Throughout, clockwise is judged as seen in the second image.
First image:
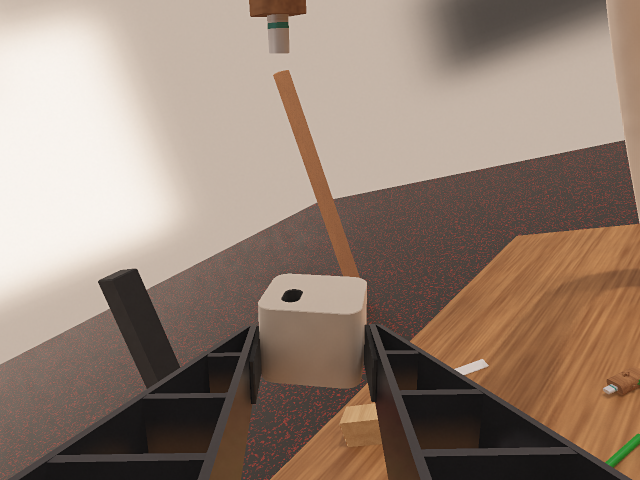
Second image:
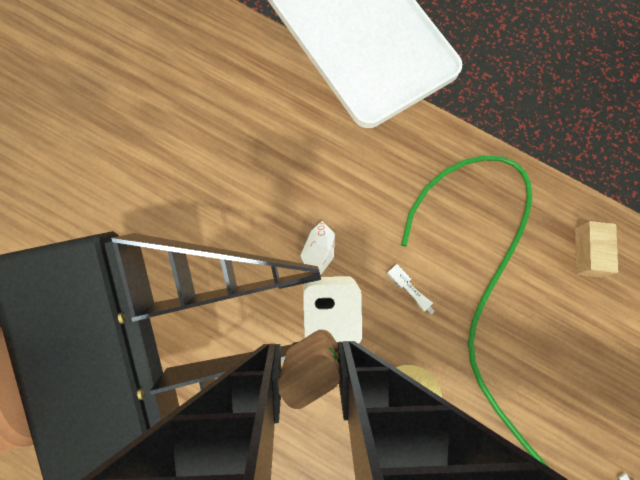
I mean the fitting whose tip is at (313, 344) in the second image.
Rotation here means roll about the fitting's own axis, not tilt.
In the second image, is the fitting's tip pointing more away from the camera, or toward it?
away

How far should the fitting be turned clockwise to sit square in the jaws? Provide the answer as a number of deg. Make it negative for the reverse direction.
31
